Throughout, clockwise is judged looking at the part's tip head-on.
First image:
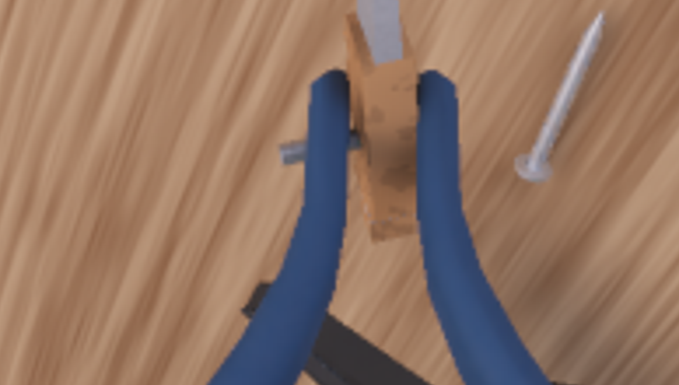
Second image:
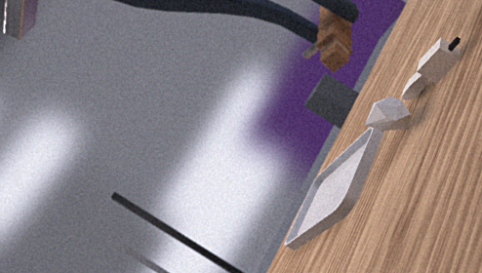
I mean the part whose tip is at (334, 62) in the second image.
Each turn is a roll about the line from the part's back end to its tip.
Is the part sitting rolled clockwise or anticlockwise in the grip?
Clockwise
